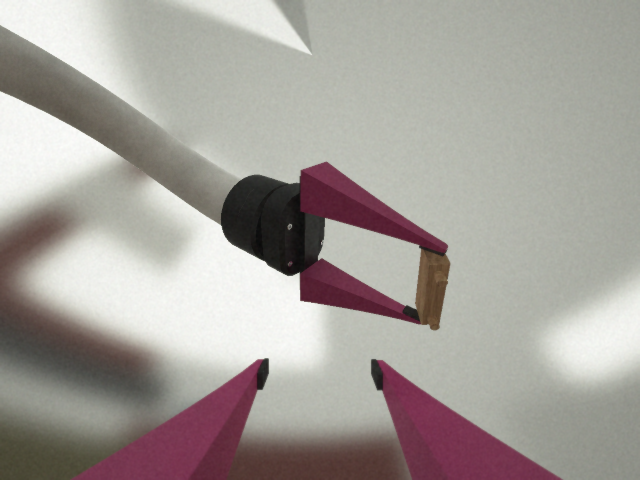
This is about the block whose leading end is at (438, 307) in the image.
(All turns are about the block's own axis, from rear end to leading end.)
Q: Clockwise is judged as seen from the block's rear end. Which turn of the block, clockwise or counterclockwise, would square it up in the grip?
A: counterclockwise
